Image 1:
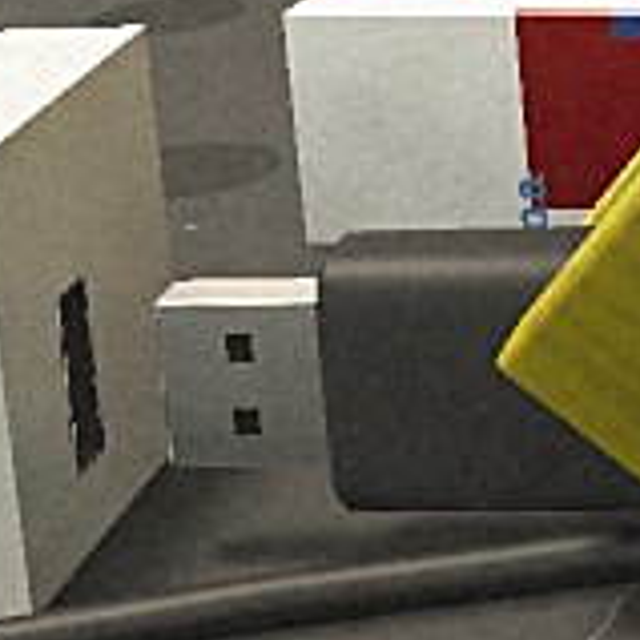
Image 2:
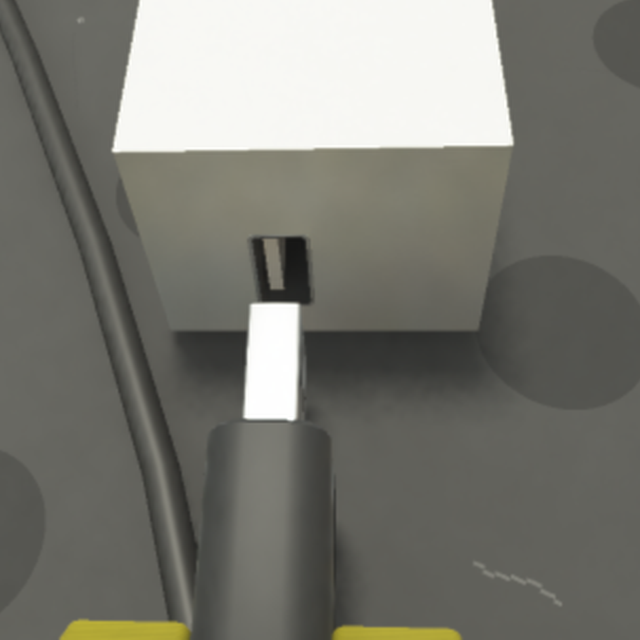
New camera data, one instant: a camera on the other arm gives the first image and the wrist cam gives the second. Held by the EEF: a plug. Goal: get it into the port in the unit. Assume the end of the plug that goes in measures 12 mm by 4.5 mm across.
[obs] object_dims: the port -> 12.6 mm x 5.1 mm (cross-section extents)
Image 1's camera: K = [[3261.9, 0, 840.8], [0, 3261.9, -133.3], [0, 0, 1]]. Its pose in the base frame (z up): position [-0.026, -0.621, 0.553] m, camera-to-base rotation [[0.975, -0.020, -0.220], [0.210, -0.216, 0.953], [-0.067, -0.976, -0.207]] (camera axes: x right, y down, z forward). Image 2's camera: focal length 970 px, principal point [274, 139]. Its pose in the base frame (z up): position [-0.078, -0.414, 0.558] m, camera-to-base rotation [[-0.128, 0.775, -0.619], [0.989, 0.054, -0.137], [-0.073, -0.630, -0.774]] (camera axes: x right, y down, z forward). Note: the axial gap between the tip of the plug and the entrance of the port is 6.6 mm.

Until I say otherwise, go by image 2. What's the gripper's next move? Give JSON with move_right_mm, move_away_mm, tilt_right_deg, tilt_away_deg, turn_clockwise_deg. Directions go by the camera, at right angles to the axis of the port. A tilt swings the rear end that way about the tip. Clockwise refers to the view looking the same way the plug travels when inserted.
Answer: {"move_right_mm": 0.1, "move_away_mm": -0.1, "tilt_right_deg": 0, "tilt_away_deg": 0, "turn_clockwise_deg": 0}
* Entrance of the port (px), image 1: [80, 374]
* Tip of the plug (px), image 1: [172, 373]
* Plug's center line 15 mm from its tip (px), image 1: [385, 370]
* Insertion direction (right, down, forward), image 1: [-0.99, 0.04, 0.13]
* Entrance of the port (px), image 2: [282, 271]
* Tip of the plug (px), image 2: [279, 333]
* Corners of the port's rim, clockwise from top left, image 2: [250, 236], [305, 236], [311, 303], [262, 304]
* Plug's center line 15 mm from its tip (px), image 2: [273, 493]
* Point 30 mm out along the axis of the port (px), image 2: [270, 600]
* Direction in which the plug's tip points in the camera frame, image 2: [0.04, -0.78, 0.63]
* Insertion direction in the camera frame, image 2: [0.04, -0.78, 0.63]
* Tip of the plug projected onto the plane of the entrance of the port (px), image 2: [282, 272]
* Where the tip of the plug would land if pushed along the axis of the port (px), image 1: [79, 375]
